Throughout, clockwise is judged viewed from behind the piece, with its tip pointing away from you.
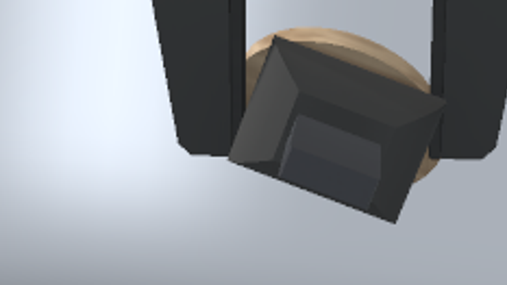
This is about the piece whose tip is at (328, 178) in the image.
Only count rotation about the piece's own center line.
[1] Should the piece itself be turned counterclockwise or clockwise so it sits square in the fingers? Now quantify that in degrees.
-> Clockwise, 20.6°
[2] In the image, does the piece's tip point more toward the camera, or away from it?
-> Toward
